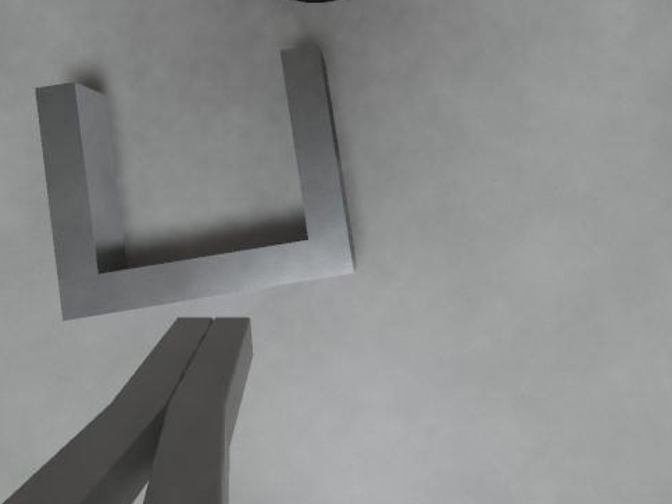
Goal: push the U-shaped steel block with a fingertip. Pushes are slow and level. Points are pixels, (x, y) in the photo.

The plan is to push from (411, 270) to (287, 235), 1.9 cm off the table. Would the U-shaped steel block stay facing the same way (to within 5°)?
Yes
